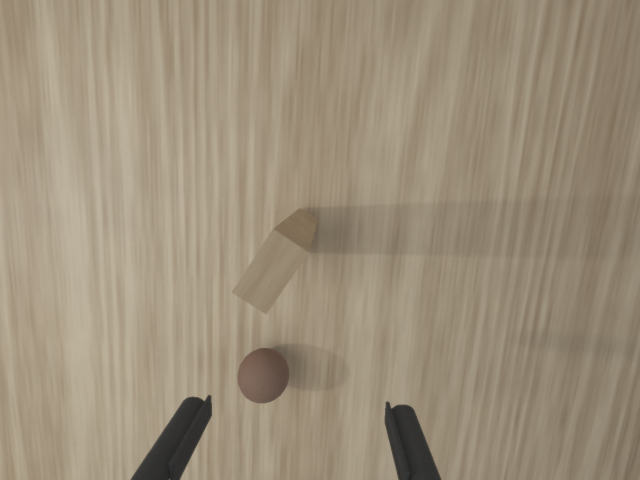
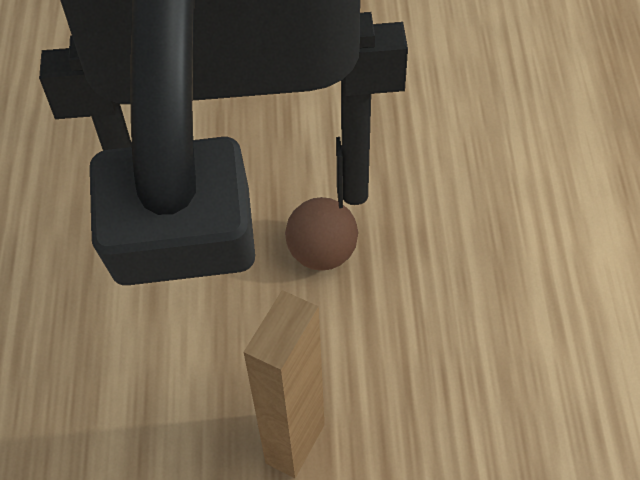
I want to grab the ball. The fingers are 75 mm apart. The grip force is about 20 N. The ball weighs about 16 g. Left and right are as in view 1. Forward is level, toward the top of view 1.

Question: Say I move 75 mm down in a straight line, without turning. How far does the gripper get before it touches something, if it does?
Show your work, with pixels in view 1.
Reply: Path of the gripper's tip: (298, 408) to (308, 331)
Height above the table: 107 mm to 32 mm
Nothing is in the way.
Answer: All the way
